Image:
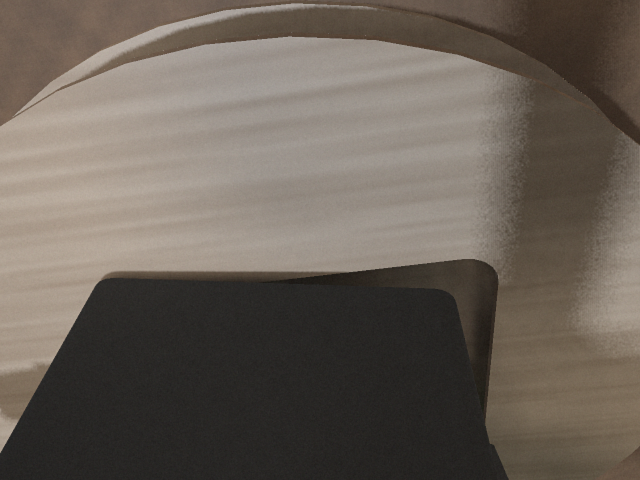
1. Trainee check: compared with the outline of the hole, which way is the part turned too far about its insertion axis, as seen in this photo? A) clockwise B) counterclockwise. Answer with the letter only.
A
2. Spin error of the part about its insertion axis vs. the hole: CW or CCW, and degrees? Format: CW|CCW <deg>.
CW 9
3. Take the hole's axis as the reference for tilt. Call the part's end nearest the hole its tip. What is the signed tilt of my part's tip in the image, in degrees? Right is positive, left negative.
3°
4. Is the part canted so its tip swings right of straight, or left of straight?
Right
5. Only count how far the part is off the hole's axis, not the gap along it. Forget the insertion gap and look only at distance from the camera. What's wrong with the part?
Too close to the camera.
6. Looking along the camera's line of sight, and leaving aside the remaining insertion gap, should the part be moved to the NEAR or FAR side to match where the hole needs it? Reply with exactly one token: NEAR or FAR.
FAR
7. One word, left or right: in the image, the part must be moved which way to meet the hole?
right
